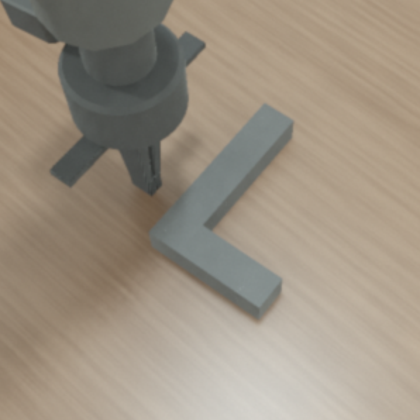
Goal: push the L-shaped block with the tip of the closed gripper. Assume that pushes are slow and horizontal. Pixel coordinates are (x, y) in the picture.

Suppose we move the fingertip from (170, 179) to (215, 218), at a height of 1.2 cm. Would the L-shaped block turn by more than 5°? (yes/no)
yes
